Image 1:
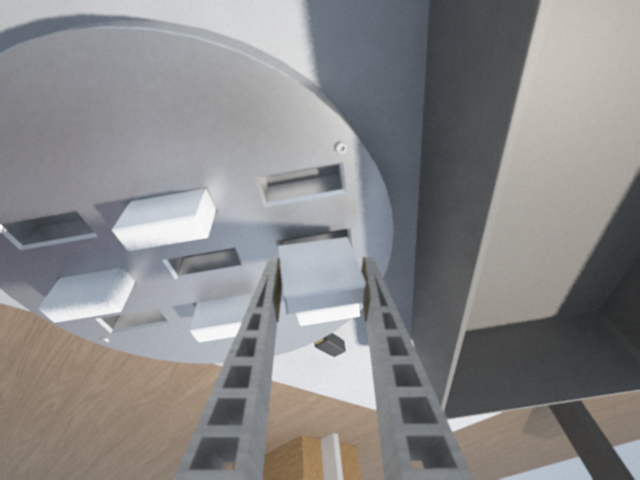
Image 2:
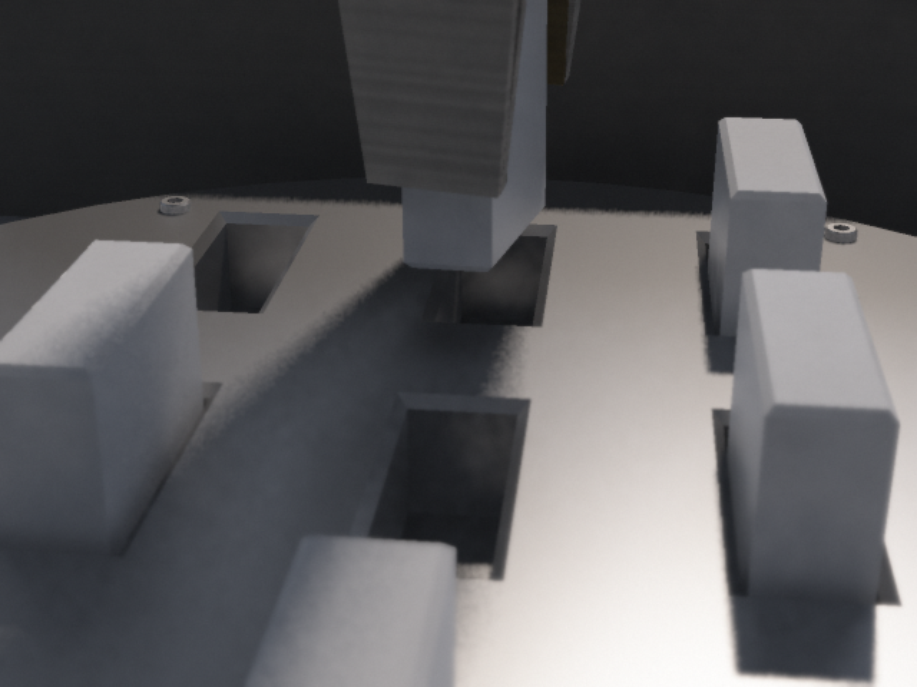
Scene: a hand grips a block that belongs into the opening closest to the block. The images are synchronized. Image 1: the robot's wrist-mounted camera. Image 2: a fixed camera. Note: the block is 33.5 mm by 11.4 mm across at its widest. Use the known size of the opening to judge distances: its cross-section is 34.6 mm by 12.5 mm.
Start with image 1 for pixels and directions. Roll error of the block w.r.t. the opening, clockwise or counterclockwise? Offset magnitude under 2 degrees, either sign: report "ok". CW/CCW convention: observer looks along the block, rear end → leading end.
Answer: Clockwise
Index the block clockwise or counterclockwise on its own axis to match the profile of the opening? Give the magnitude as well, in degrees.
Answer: Counterclockwise, 8 degrees
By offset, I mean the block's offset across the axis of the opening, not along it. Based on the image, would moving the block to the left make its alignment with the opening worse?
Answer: Yes
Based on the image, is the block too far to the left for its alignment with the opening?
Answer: Yes
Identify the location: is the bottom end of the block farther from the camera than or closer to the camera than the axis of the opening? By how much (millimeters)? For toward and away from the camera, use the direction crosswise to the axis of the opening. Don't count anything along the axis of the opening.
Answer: Closer, 1.9 mm
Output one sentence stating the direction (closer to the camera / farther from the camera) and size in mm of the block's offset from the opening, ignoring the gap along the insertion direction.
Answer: The block is 1.9 mm closer to the camera.
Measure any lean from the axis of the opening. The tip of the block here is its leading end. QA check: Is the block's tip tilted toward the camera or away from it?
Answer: The tip is tilted 2° away from the camera.
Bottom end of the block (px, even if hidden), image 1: (313, 249)
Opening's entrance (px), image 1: (315, 245)
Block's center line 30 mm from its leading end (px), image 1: (324, 295)
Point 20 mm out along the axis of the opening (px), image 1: (318, 274)
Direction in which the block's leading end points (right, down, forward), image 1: [-0.18, -0.62, 0.77]
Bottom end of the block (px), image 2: (479, 238)
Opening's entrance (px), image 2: (494, 269)
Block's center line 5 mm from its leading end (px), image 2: (479, 202)
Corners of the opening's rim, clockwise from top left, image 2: (462, 224), (547, 228), (531, 322), (432, 317)
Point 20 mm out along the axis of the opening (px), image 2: (496, 127)
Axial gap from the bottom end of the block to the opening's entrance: 4.8 mm
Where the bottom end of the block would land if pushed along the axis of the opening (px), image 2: (478, 271)
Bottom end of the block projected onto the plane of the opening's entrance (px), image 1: (312, 242)
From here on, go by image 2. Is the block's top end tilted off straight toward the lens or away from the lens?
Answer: Away from the lens, 6 degrees.
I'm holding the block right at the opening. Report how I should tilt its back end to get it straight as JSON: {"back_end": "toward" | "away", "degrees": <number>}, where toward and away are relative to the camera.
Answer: {"back_end": "toward", "degrees": 6}
